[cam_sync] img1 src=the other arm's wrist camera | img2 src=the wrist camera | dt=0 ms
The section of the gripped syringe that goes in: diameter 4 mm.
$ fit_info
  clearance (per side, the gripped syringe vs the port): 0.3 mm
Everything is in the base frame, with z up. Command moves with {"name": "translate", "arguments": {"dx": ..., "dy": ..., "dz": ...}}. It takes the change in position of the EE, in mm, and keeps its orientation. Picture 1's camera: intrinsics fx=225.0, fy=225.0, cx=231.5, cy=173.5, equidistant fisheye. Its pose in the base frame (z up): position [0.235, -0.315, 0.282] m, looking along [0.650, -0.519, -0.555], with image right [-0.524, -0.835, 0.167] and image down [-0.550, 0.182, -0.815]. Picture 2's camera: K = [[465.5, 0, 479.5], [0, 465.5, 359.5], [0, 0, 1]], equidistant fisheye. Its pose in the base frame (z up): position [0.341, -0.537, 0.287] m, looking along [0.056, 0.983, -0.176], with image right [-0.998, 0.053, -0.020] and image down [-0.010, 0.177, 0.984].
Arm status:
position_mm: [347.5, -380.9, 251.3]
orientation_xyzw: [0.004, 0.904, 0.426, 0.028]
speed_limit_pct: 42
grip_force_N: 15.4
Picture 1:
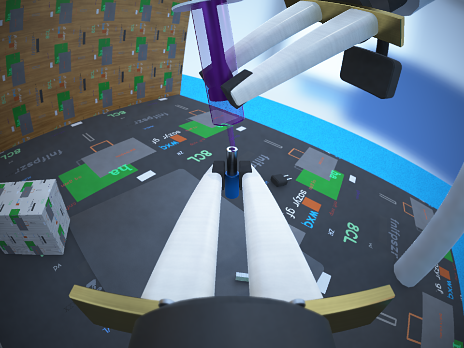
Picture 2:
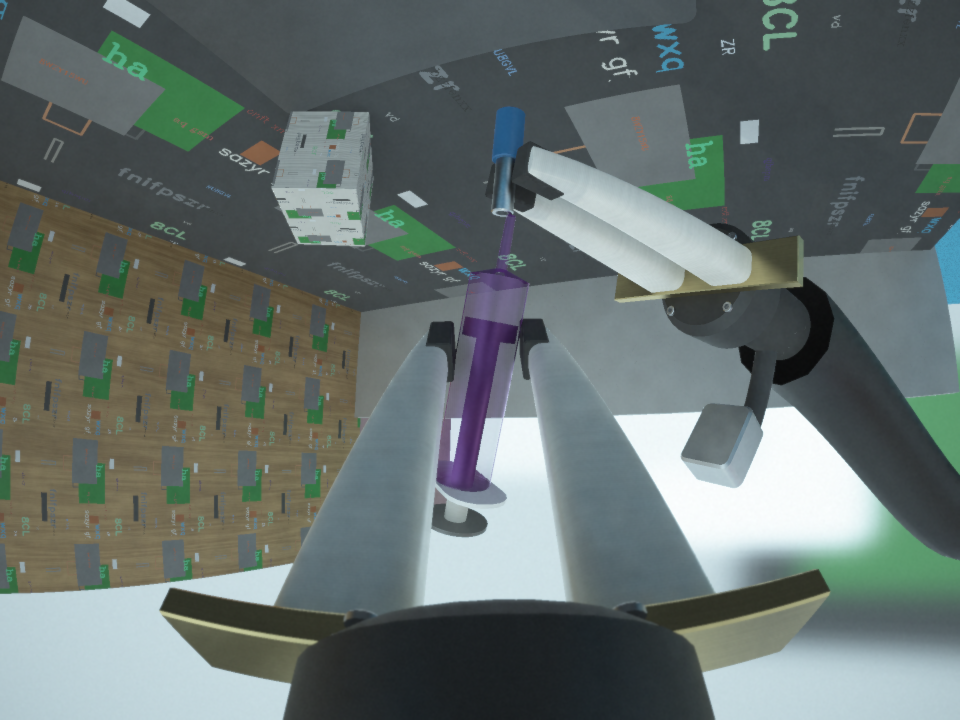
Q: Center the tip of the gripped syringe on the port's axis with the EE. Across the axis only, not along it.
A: {"name": "translate", "arguments": {"dx": 3.1, "dy": -0.8, "dz": -0.1}}
